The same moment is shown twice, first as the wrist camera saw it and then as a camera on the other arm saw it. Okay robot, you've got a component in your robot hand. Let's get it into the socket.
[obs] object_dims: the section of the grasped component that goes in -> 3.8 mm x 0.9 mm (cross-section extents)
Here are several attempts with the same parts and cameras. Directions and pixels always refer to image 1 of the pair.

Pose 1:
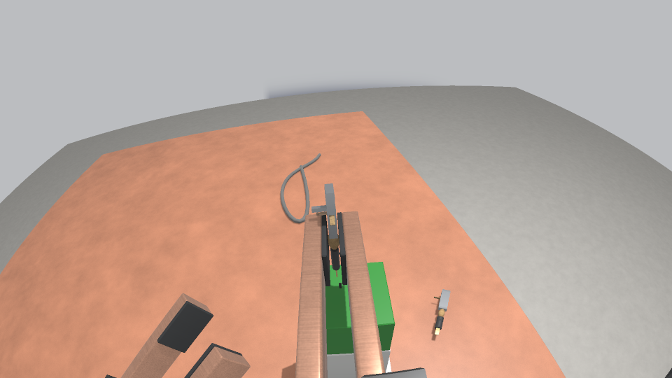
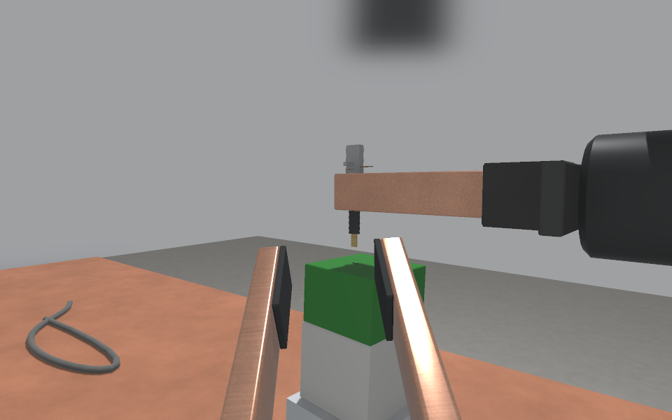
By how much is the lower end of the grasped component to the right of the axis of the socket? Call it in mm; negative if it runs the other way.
-1.5
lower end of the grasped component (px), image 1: (336, 275)

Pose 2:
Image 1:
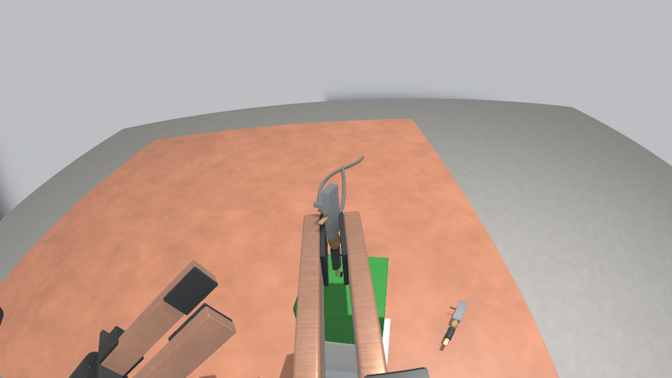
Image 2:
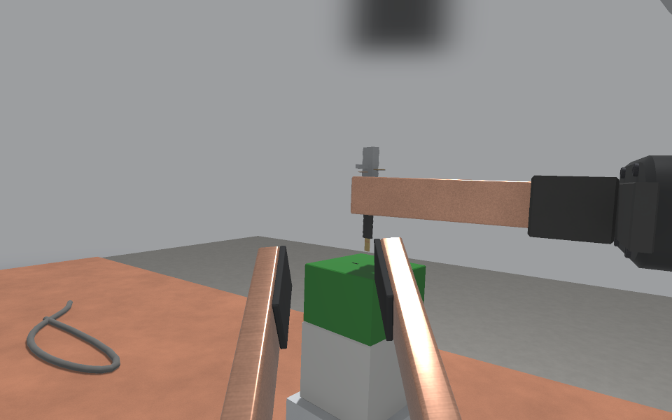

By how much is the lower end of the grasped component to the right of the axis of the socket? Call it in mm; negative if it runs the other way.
-2.2
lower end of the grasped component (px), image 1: (337, 274)
